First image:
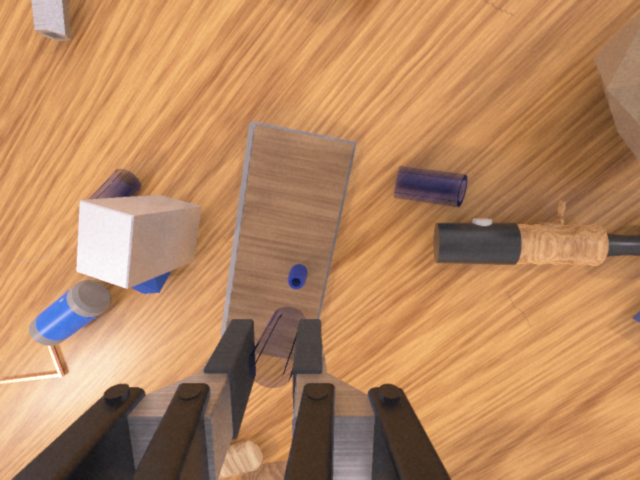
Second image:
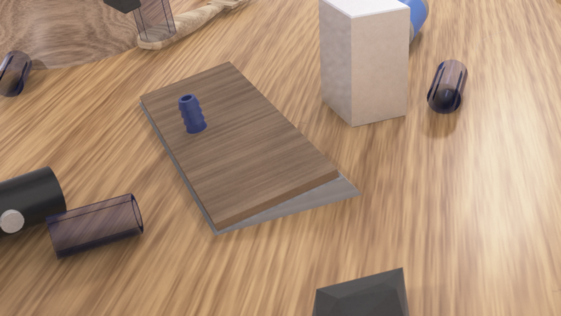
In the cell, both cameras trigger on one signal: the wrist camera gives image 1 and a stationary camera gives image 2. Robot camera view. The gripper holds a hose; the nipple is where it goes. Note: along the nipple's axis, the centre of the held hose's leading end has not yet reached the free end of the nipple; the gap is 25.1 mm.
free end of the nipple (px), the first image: (295, 282)
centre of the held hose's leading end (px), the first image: (289, 323)
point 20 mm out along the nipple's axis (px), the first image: (290, 300)
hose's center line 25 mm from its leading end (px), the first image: (271, 363)
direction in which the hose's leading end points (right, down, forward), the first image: [0.11, -0.22, 0.97]
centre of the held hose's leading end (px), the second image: (158, 35)
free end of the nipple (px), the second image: (186, 98)
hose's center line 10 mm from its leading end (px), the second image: (151, 10)
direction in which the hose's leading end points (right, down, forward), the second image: [0.16, 0.85, 0.51]
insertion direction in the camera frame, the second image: [0.22, 0.81, 0.54]
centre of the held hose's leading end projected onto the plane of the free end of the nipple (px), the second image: (178, 93)
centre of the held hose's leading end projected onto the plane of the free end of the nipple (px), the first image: (296, 296)
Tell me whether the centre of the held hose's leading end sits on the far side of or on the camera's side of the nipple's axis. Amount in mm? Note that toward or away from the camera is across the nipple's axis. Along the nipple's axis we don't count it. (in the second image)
far side, 6 mm
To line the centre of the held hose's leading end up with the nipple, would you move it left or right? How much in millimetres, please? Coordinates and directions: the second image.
right, 2 mm
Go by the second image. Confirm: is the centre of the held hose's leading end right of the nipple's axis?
no
